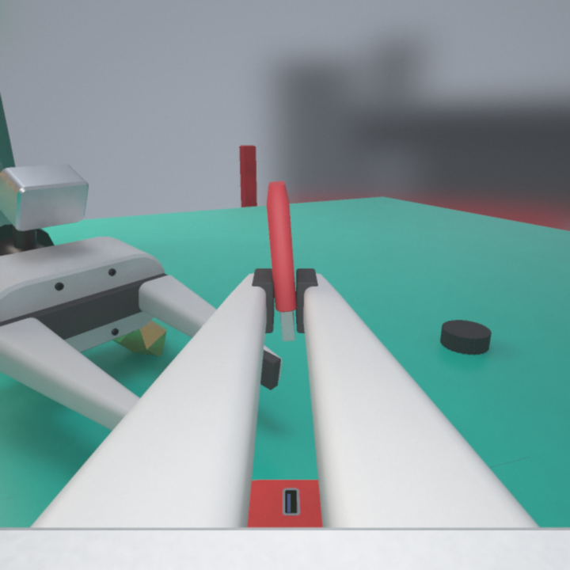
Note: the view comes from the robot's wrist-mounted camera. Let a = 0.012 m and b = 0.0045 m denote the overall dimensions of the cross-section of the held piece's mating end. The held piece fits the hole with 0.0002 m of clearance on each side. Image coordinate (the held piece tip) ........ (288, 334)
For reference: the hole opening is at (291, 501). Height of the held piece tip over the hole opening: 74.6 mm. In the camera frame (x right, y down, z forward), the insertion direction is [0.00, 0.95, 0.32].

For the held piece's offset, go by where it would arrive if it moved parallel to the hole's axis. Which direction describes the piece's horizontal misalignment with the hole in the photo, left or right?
Left

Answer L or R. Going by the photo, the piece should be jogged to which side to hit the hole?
R

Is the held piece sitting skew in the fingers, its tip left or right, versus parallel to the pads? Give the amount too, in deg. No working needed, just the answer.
right, 4°

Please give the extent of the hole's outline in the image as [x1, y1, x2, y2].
[285, 490, 297, 513]

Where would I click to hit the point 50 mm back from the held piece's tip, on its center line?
(277, 193)

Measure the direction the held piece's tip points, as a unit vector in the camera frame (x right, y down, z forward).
[0.08, 0.95, 0.32]

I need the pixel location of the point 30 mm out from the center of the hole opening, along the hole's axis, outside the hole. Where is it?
(291, 440)

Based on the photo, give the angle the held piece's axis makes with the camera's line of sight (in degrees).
65°

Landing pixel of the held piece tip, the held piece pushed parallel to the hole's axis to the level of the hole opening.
(288, 499)

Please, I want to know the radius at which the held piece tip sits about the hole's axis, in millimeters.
2 mm
